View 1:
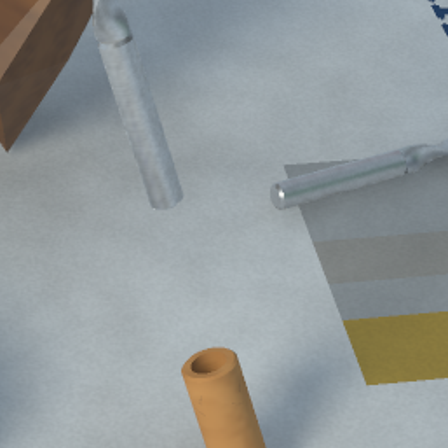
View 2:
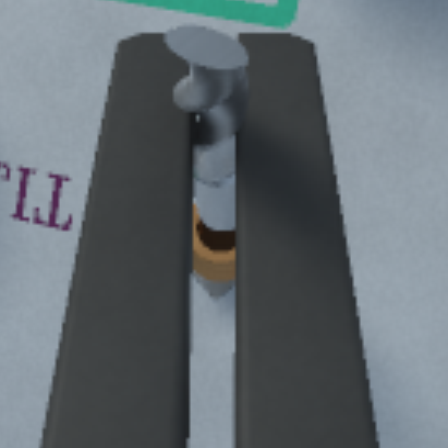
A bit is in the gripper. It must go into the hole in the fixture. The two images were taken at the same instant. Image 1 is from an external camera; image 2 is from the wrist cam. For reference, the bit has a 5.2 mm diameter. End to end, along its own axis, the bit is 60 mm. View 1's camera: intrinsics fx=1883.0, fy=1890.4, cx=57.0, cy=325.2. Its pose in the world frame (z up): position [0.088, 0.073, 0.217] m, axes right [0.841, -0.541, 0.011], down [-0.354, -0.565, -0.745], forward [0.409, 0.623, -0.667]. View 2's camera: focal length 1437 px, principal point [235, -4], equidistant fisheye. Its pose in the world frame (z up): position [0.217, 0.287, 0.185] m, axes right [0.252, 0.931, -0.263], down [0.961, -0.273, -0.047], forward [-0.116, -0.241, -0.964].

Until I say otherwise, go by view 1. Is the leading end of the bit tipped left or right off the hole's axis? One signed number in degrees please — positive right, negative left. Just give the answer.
0
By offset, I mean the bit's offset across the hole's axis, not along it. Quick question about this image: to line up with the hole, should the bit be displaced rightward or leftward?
It should be displaced leftward.
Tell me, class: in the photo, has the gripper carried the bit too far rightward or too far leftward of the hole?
It has carried it too far rightward.
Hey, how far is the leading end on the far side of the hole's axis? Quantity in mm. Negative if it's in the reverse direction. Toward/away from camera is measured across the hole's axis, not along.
0
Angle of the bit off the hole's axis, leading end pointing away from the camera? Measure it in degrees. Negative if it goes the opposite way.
2
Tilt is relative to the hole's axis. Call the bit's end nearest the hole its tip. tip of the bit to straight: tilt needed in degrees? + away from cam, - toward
-2°
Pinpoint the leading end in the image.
[167, 202]
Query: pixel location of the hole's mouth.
[208, 362]
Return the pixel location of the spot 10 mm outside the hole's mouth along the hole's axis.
[191, 308]
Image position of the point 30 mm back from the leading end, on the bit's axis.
[108, 19]
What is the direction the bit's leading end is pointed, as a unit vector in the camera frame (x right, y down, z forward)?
[0.30, 0.81, 0.51]
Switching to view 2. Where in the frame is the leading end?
[223, 206]
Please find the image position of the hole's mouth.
[220, 228]
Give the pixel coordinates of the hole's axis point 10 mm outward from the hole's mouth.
[221, 216]
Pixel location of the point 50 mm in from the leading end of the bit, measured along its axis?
[210, 88]
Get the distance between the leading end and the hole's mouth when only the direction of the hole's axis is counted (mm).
28 mm
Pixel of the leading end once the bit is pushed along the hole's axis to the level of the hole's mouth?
[221, 241]
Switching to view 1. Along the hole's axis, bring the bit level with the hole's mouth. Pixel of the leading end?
[217, 358]
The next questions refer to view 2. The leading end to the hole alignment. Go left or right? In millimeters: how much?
0 mm
